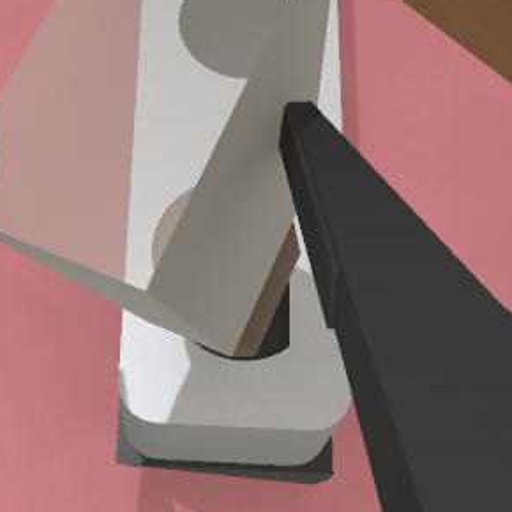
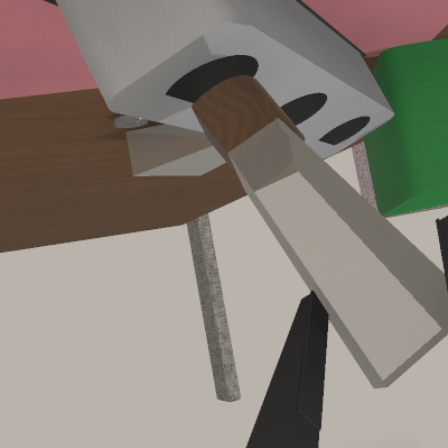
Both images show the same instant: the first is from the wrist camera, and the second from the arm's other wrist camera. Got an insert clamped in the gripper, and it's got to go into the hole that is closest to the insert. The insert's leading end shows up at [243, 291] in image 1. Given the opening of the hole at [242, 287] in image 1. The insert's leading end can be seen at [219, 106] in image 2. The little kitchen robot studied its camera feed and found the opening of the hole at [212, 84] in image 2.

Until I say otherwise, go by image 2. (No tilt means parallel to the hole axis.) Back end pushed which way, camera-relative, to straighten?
Away from the camera.

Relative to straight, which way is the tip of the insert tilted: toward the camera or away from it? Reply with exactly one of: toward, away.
away

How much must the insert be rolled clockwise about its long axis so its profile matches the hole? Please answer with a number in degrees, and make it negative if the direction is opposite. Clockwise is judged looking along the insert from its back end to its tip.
-23

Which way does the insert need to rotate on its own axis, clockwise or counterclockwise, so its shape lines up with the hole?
Counterclockwise

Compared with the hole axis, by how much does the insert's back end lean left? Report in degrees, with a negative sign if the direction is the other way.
-11

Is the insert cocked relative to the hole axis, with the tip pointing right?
No

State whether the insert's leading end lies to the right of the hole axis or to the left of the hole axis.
Left

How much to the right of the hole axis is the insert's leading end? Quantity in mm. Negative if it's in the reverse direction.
-0.9

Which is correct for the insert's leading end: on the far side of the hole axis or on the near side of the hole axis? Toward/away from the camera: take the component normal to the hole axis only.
Near side
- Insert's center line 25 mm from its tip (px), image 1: [221, 233]
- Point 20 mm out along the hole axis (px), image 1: [250, 244]
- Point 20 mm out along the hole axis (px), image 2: [247, 151]
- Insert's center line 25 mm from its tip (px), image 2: [280, 181]
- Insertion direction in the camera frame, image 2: [-0.48, -0.86, 0.17]
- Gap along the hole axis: 7.4 mm
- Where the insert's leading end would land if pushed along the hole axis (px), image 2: [206, 81]
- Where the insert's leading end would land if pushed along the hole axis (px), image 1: [240, 305]
